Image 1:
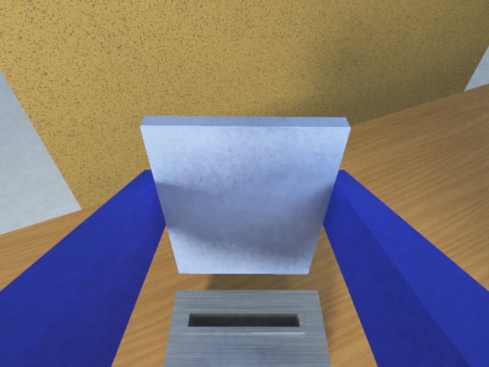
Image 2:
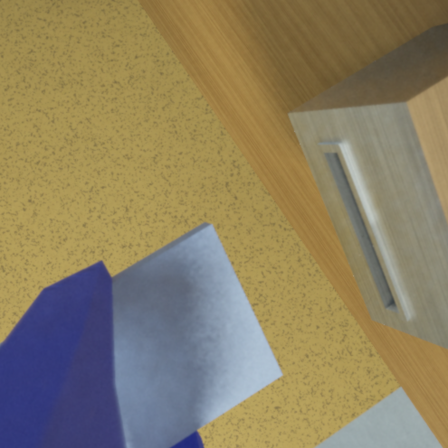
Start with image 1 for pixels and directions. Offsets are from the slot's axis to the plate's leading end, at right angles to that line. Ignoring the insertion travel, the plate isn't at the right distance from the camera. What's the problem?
It's too far from the camera.

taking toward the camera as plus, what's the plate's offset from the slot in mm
-5.6 mm
